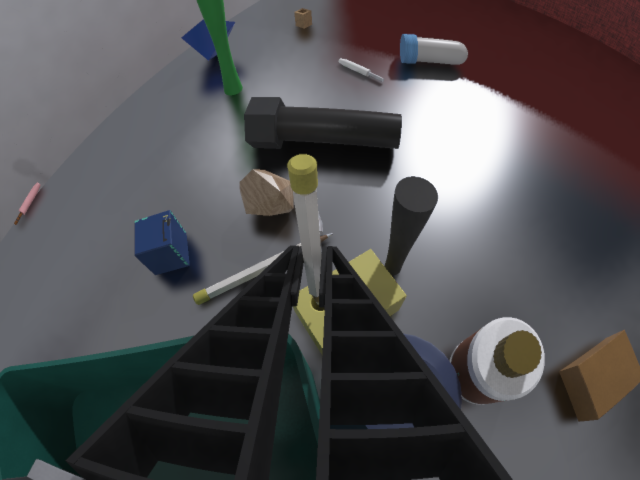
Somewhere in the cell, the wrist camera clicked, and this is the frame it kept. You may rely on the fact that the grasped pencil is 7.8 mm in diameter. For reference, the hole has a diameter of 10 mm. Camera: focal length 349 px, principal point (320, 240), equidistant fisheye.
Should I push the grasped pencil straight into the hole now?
No. Swing the grasped pencil's top 3° toward the viewer, pivoting on its leading end. Shift the grasped pencil 1 mm to the right and 3 mm away from the viewer. Then slide it straight in.

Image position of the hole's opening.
(320, 301)

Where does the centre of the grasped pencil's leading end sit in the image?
(318, 303)

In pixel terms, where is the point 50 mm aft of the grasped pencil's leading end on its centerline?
(312, 254)

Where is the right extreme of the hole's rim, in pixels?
(329, 300)

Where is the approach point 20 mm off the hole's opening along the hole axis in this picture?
(318, 288)

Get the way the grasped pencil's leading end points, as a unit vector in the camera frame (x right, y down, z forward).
[0.04, 0.53, 0.85]

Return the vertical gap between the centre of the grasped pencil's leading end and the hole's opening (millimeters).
7 mm

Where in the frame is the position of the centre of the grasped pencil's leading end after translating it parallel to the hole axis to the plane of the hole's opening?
(318, 308)
